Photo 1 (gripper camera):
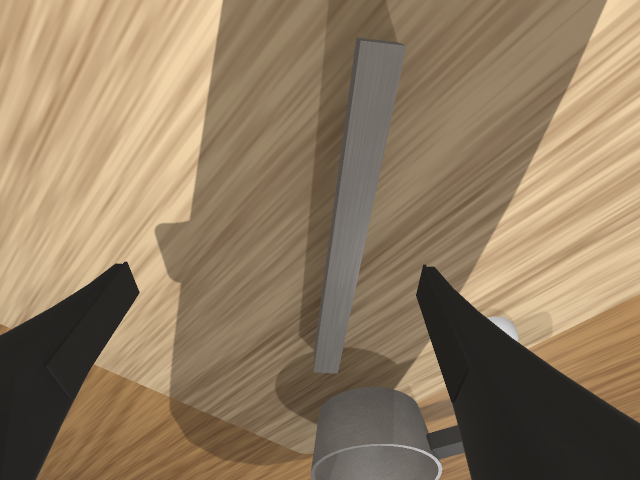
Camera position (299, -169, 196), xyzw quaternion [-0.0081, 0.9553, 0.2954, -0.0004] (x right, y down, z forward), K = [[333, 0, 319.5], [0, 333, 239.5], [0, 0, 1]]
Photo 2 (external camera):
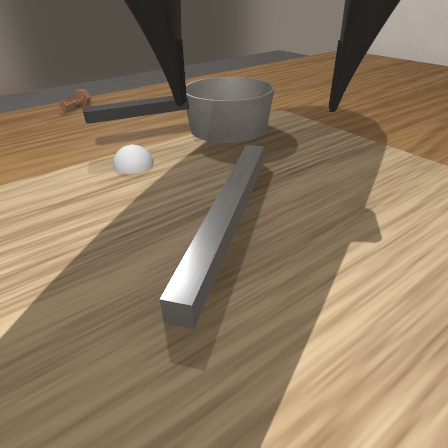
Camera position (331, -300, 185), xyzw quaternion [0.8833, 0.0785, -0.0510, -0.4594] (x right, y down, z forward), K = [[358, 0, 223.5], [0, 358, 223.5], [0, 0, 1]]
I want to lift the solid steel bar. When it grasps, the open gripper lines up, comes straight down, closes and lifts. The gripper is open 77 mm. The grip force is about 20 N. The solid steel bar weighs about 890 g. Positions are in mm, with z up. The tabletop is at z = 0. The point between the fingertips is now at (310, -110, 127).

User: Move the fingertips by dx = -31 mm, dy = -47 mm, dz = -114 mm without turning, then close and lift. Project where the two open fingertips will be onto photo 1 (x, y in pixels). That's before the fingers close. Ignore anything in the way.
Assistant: (281, 43) and (443, 45)

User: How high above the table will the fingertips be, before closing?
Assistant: 13 mm

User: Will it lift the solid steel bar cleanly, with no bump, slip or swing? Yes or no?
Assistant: No

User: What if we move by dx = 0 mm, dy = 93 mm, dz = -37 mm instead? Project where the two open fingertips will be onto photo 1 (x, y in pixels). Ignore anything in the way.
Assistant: (220, 367) and (369, 368)

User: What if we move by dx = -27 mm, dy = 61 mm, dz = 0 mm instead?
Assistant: (256, 402) and (462, 404)

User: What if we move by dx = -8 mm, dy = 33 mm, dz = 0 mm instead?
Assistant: (189, 354) and (426, 356)

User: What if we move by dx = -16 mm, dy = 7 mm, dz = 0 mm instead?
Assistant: (199, 296) and (472, 299)

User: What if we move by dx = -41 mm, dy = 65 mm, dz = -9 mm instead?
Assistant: (295, 388) and (486, 389)

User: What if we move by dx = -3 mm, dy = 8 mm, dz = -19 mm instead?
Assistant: (176, 258) and (408, 261)

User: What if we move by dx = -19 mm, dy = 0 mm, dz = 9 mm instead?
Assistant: (195, 303) and (505, 306)
